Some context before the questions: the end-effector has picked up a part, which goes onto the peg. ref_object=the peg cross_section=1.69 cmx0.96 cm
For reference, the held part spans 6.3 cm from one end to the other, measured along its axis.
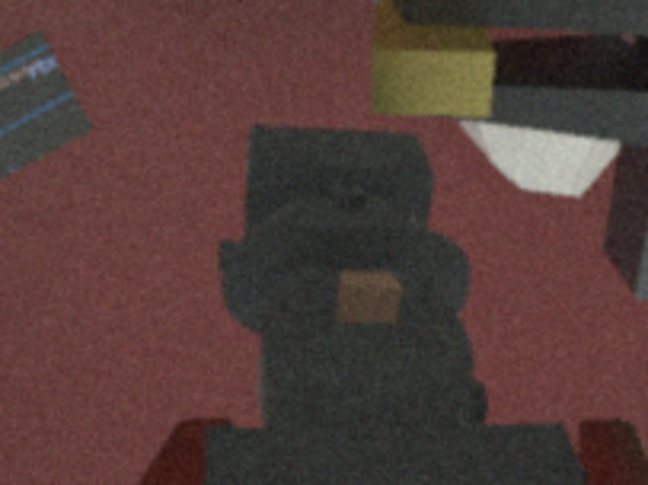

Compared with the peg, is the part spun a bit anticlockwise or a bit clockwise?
clockwise
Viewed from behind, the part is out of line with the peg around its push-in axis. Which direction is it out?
Clockwise
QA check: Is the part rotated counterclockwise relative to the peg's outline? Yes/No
No
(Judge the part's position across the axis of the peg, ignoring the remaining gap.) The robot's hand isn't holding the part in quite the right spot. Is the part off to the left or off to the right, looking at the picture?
It's off to the left.
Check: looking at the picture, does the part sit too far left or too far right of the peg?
Too far left
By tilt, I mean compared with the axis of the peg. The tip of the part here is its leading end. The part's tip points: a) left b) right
a
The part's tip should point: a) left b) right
b
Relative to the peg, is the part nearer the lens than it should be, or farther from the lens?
Farther
